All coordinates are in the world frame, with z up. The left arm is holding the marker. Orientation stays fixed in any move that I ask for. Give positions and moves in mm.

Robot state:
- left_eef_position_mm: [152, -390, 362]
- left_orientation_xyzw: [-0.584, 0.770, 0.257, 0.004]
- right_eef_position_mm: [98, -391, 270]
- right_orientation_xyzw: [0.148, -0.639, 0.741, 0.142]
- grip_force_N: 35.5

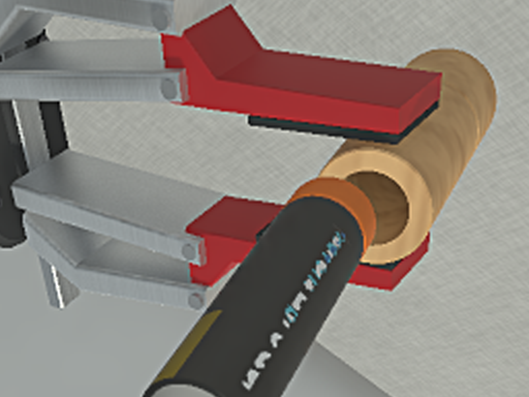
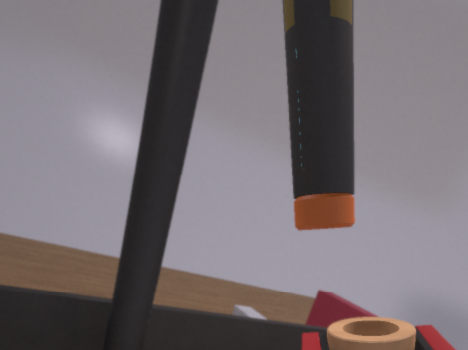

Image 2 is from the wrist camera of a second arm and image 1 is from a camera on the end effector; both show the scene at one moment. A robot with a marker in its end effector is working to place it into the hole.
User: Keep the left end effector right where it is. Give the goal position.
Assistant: [152, -390, 362]
